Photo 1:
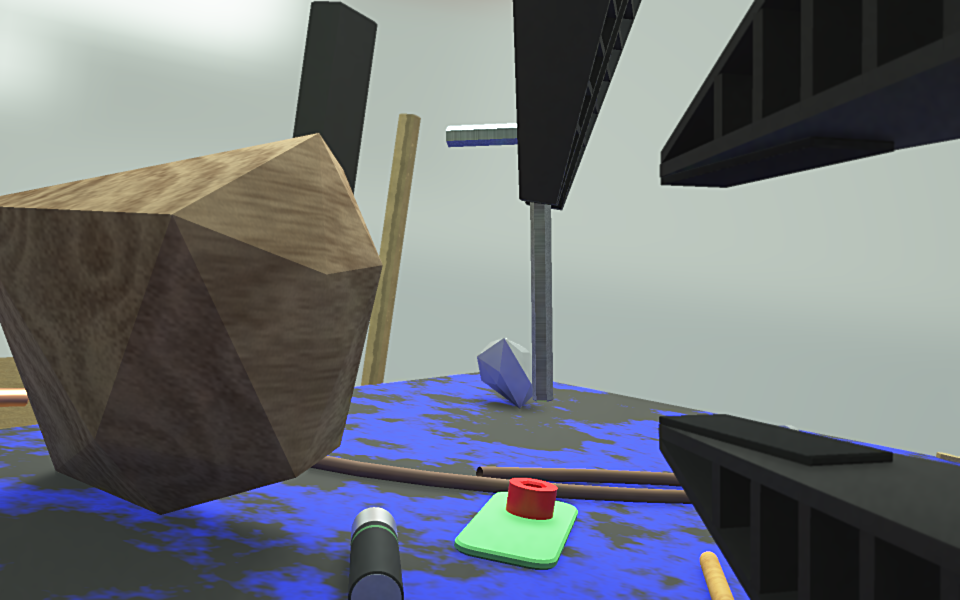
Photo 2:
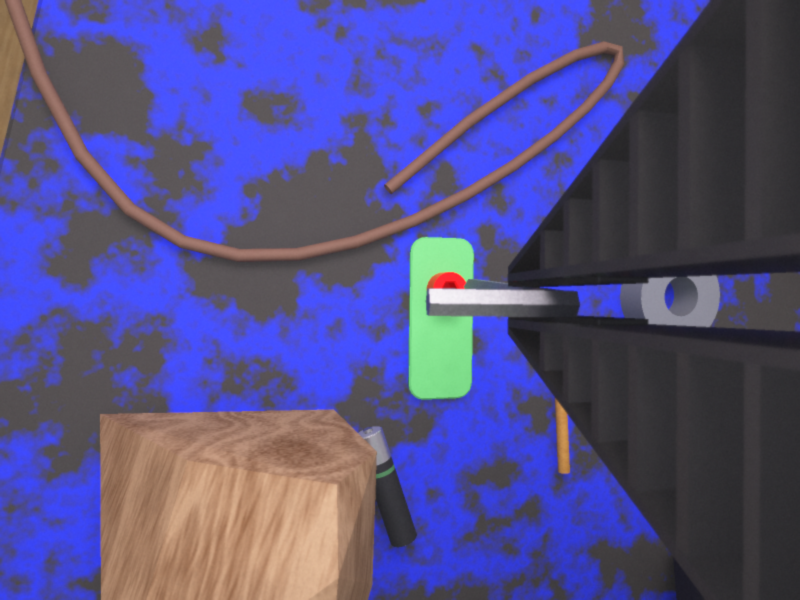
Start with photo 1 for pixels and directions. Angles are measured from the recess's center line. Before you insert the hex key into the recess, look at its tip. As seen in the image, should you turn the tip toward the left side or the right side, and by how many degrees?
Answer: The left side, 9 degrees

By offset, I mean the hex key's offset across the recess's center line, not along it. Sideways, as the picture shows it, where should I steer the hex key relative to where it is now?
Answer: Further right

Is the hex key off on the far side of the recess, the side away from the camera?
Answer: Yes
